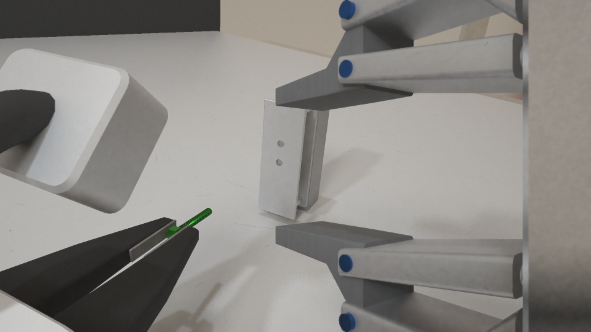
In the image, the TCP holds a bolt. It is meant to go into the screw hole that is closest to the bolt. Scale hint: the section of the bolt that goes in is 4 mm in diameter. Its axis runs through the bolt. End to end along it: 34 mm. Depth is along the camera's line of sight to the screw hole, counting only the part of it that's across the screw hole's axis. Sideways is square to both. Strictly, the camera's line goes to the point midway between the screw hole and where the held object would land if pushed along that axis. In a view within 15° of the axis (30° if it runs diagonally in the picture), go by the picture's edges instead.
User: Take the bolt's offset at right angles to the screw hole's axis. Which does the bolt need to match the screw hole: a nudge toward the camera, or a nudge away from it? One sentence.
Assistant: It needs a nudge toward the camera.

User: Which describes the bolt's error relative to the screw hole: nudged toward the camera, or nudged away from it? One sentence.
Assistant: It's nudged away from the camera.

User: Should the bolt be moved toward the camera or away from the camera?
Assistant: toward the camera

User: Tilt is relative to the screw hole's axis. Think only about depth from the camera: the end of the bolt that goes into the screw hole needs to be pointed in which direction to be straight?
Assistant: Toward the camera

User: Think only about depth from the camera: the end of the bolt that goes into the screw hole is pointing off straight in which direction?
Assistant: Away from the camera

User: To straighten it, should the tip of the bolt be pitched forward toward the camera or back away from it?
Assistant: The tip should be pitched forward toward the camera.

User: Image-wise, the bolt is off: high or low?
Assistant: High
